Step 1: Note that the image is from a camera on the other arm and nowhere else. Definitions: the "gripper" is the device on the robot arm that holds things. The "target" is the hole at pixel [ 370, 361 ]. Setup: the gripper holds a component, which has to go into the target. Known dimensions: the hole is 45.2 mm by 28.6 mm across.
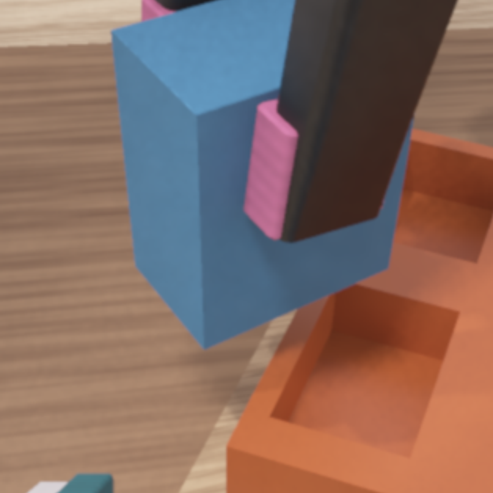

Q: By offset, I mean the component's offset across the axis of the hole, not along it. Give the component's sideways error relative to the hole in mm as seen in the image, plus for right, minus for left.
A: -23.8 mm
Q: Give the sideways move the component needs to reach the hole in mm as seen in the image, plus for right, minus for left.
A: +23.8 mm
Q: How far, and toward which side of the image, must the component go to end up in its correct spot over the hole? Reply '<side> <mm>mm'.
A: right 23.8mm
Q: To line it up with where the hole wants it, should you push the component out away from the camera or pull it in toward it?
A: Pull in
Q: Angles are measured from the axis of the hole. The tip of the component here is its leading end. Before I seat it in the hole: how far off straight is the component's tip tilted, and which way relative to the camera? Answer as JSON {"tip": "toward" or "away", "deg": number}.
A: {"tip": "away", "deg": 3}
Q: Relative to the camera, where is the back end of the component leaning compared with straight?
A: Toward the camera
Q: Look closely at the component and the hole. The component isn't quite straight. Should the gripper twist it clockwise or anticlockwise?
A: anticlockwise
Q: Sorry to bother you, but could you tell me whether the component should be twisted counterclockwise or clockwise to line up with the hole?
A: Counterclockwise
